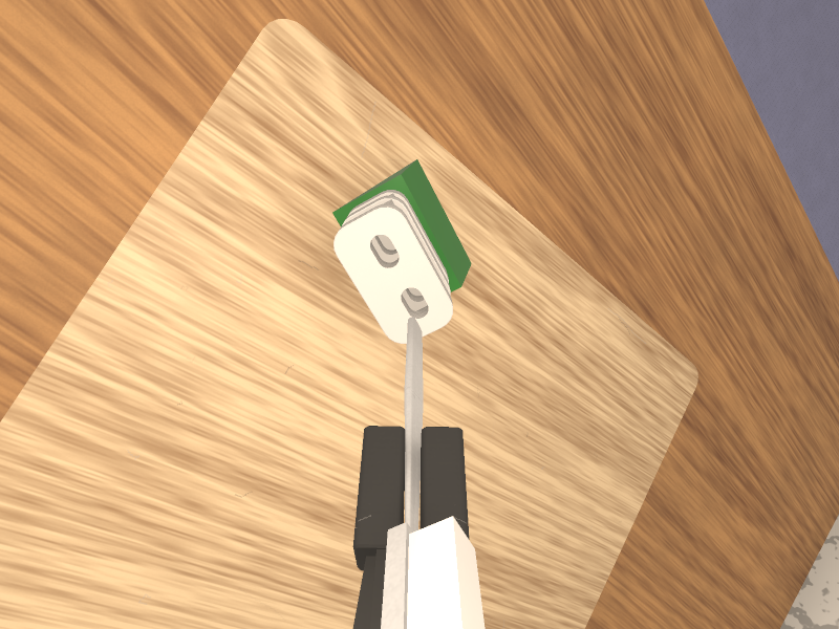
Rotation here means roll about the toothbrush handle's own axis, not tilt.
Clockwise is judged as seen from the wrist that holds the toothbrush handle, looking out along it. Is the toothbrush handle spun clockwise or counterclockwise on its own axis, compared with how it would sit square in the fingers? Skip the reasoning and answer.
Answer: counterclockwise

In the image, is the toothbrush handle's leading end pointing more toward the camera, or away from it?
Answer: away

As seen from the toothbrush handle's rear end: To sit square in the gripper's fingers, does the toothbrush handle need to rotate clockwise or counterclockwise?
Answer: clockwise
